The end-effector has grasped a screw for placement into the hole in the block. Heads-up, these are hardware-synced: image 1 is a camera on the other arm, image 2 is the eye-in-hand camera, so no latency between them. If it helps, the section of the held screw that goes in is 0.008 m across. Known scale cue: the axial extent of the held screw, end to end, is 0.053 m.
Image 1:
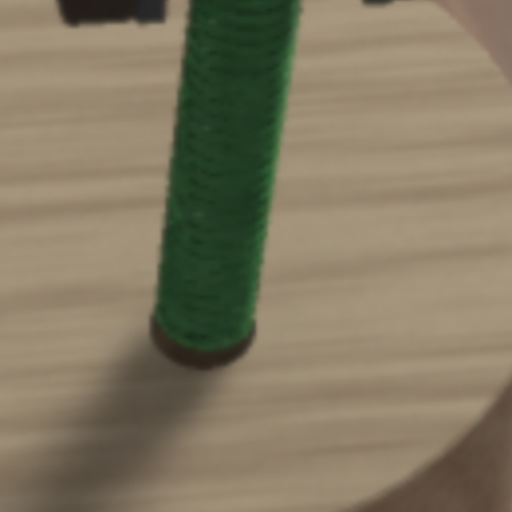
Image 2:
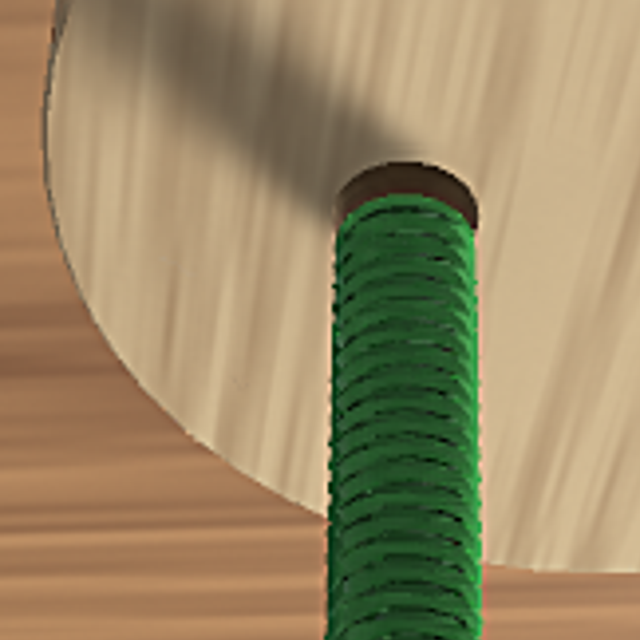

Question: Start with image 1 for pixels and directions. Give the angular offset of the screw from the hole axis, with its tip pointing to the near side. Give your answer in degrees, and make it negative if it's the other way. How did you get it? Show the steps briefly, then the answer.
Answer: Tip at (204, 311)
30 mm back along its center line: (239, 46)
If it were straight, that would be at (217, 48)
The difference has a component of 3.5 px to the far side
At about 10.59 px/mm, that's 3.5 / 10.59 = 0.3 mm
Its tail end leans asin(0.3 / 30) = 1° that way, so its tip points to the near side
So: 1

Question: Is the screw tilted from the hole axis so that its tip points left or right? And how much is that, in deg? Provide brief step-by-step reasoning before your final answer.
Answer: Tip at (204, 311)
30 mm back along its center line: (239, 46)
If it were straight, that would be at (217, 48)
The difference has a component of 22.0 px right
At about 14.26 px/mm, that's 22.0 / 14.26 = 1.5 mm
Its tail end leans asin(1.5 / 30) = 3° that way, so its tip points left
So: left, 3 degrees
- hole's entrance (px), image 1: (202, 326)
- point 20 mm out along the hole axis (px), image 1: (210, 157)
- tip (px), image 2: (405, 241)
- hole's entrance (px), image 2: (405, 218)
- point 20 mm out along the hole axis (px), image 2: (406, 488)
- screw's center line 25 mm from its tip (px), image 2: (404, 608)
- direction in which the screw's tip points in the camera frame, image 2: [0.00, -0.84, 0.54]
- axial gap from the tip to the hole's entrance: 1.8 mm
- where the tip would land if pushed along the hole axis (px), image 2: (405, 219)
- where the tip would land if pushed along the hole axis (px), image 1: (203, 326)

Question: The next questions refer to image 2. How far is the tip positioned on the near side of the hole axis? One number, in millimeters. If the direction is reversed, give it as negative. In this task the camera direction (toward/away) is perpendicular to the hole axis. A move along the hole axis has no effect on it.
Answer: -0.1

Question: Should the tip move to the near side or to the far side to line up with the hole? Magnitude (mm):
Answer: near side, 0.1 mm
